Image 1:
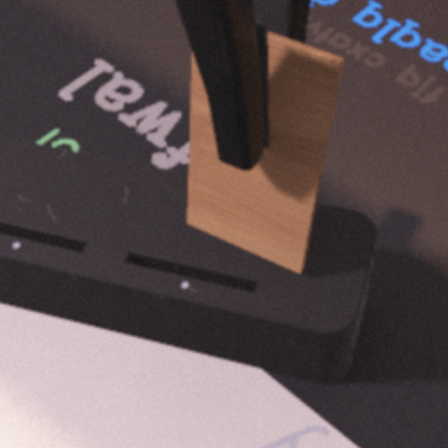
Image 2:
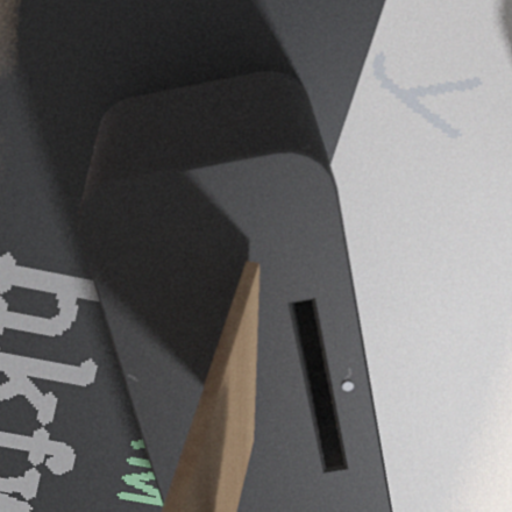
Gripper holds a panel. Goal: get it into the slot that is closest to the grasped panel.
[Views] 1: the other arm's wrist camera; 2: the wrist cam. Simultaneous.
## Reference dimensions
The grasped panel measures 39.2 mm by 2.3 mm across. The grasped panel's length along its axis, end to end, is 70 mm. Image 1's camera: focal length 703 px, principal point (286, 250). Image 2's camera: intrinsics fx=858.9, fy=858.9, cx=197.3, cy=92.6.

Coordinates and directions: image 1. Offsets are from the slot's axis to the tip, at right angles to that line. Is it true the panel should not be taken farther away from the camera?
Yes

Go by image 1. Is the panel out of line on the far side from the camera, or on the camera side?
On the far side from the camera, 3.9 mm.

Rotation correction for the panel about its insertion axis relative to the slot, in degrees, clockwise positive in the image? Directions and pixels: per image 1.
-12

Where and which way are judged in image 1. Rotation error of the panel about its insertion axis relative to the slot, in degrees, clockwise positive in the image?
+12

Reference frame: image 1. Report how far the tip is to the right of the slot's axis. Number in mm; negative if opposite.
16.9

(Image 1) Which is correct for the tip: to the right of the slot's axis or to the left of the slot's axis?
right

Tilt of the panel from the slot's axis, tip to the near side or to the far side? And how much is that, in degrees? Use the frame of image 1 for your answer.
near side, 10°

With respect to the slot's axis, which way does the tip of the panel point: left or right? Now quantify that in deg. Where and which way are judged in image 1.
left, 9°

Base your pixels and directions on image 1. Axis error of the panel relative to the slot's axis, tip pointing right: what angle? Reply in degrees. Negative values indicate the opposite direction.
-9
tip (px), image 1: (244, 246)
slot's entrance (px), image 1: (191, 271)
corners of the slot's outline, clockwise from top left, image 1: (130, 251), (258, 280), (254, 291), (126, 261)
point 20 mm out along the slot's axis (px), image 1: (182, 232)
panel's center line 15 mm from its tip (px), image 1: (248, 209)
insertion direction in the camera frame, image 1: [0.01, 0.56, 0.83]
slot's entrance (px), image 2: (319, 389)
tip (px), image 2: (250, 353)
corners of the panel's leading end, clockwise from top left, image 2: (246, 260), (259, 262), (253, 439), (242, 437)
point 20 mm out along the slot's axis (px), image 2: (335, 473)
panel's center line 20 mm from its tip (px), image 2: (228, 432)
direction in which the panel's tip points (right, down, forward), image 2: [0.23, -0.36, 0.90]
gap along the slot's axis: 2.8 mm
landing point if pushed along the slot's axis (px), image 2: (249, 343)
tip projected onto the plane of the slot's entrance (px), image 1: (244, 251)
